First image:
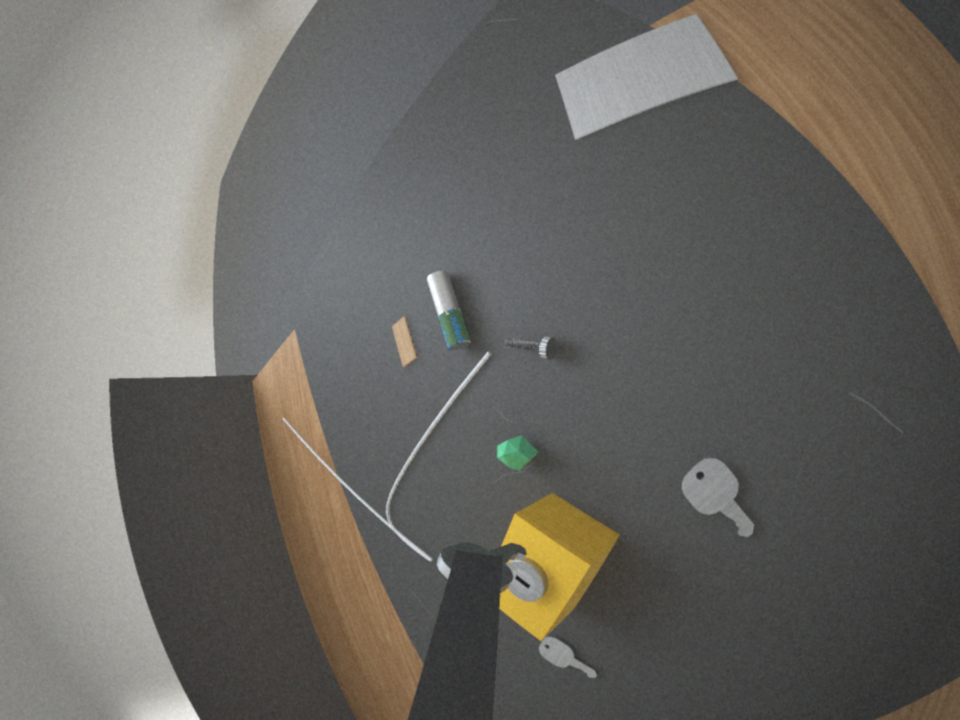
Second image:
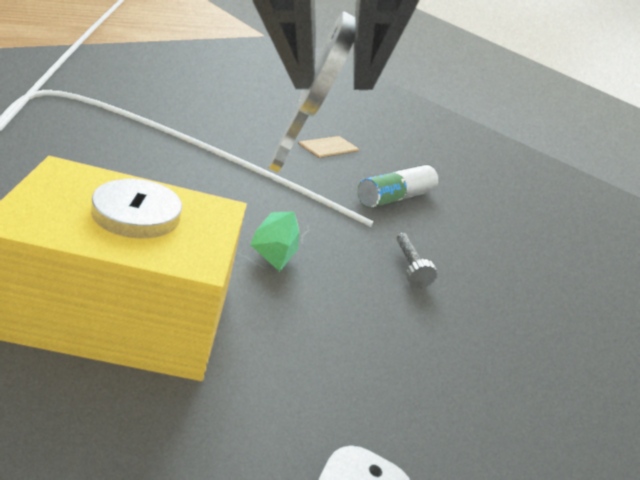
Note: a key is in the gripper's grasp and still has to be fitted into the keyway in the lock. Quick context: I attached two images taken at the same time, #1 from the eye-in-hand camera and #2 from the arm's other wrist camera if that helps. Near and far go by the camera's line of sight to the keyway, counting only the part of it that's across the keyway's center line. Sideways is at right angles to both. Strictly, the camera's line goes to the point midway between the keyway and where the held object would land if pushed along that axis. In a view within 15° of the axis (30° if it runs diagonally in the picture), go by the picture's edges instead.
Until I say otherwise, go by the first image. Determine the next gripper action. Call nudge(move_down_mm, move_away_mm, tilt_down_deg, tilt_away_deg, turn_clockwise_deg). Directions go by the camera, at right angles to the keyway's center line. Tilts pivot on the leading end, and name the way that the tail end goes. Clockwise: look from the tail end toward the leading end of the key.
nudge(12.4, 32.0, 4, 12, 0)
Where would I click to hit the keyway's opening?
x=522, y=581
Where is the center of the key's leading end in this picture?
x=521, y=549
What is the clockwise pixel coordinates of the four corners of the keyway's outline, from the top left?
x=516, y=574, x=530, y=585, x=528, y=589, x=514, y=578
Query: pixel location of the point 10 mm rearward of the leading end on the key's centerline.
x=508, y=555
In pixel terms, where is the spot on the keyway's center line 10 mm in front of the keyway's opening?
x=510, y=591
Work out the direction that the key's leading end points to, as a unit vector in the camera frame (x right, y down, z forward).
[0.58, 0.20, 0.79]
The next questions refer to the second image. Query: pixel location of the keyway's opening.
x=138, y=200
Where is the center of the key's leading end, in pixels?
x=273, y=168
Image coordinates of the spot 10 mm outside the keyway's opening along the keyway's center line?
x=141, y=168
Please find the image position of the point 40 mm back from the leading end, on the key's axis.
x=345, y=29
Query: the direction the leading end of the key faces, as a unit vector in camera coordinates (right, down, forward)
[-0.46, 0.75, 0.48]
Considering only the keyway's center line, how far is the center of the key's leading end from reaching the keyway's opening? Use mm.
19.5 mm
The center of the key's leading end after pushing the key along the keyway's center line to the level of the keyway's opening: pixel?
x=258, y=228
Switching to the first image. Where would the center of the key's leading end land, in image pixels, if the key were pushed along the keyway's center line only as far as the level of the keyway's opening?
x=547, y=532
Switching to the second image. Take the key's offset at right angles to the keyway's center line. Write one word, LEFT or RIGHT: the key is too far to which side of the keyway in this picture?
RIGHT
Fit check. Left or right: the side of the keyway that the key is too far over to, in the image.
Right
